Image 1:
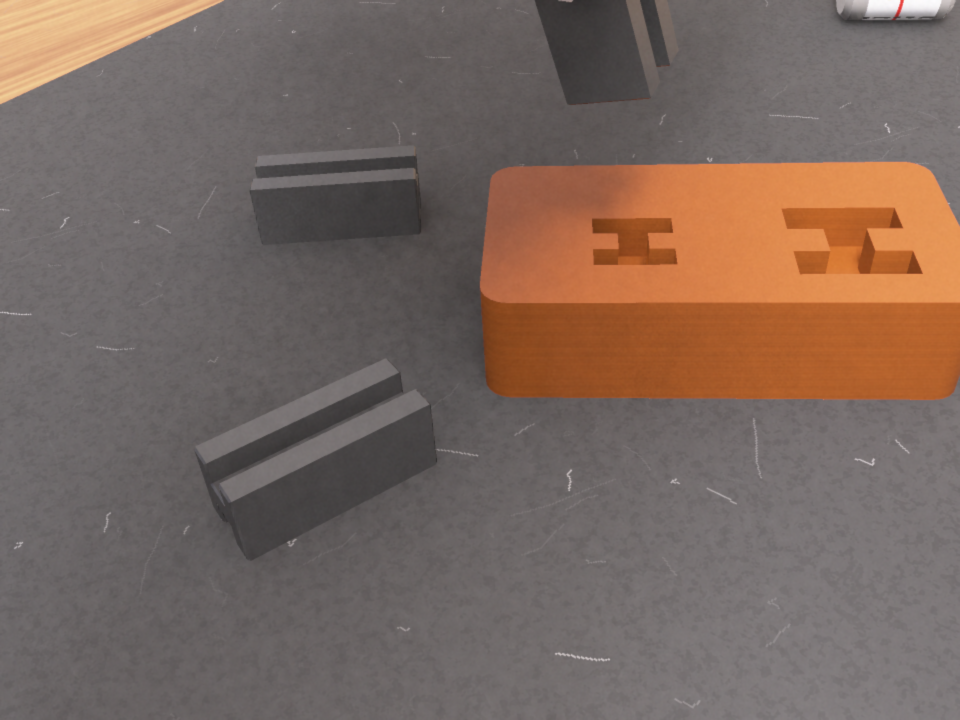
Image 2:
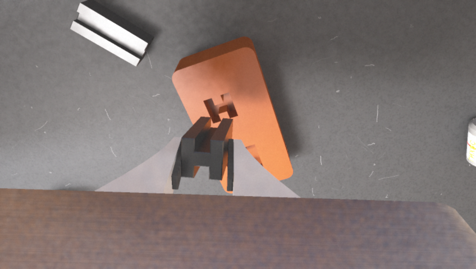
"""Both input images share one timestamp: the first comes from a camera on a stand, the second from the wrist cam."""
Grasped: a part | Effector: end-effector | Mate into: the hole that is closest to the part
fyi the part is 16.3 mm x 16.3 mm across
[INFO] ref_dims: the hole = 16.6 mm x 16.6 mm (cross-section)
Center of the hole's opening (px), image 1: (633, 240)
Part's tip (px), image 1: (623, 79)
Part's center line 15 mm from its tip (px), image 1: (602, 2)
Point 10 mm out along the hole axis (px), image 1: (635, 199)
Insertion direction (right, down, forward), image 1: [0.05, 0.75, 0.66]
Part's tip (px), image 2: (216, 133)
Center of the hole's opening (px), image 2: (220, 108)
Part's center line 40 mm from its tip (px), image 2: (202, 159)
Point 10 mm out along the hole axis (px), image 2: (220, 115)
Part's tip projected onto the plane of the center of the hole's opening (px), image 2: (219, 103)
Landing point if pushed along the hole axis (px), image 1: (616, 240)
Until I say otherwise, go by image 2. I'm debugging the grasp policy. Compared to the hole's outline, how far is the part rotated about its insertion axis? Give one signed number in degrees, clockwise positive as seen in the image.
22.1°
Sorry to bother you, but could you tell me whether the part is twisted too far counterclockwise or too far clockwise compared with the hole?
Clockwise
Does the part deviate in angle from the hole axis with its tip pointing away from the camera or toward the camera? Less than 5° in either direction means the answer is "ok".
Away
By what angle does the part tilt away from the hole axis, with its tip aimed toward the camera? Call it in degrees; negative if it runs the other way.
-14.9
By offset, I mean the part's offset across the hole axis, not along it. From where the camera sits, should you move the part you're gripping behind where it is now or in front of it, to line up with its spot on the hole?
Behind
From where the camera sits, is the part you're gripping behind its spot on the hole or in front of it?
In front
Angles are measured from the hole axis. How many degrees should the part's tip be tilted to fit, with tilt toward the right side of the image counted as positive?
-6.5°
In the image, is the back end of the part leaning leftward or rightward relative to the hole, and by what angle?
Leftward, 6.5°
